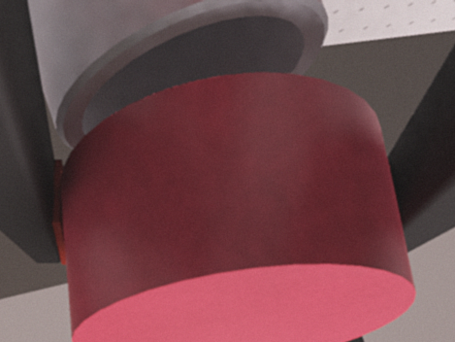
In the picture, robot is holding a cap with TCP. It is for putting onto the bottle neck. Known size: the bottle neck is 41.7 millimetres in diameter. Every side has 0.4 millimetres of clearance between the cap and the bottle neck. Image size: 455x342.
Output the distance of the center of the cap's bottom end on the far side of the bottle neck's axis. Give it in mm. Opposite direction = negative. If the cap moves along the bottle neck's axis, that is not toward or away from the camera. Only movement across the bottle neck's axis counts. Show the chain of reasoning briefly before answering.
Leading end at (216, 175), bottle neck at (191, 93)
Gap along the axis ≈ 12.5 mm
Pushed straight on, it lands at (189, 99)
Its miss has a component of 4.4 px away from the camera
Scale that way ≈ 2.8 px/mm
Offset = 4.4 / 2.8 = 1.6 mm
Answer: 1.6

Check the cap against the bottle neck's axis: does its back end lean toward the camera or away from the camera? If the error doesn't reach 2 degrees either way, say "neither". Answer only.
toward

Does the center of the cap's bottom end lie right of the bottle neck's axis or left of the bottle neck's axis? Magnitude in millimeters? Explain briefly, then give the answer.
Leading end at (216, 175), bottle neck at (191, 93)
Gap along the axis ≈ 12.5 mm
Pushed straight on, it lands at (189, 99)
Its miss has a component of 4.0 px left
Scale that way ≈ 6.85 px/mm
Offset = 4.0 / 6.85 = 0.6 mm
Answer: left, 0.6 mm
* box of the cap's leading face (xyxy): [60, 71, 379, 241]
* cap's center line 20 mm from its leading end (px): (234, 301)
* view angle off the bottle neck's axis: 66 degrees
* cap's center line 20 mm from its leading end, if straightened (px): (260, 301)
